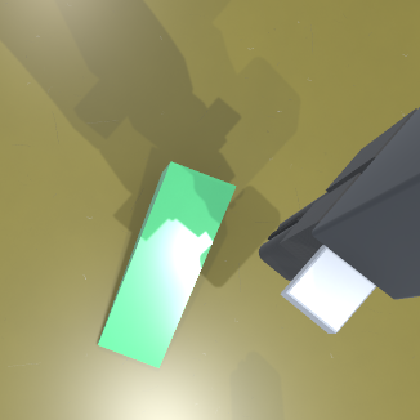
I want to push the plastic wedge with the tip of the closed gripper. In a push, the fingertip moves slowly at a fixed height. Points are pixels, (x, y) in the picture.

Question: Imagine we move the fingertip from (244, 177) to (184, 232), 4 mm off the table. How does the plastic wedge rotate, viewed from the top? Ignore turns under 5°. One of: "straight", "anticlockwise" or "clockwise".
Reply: straight
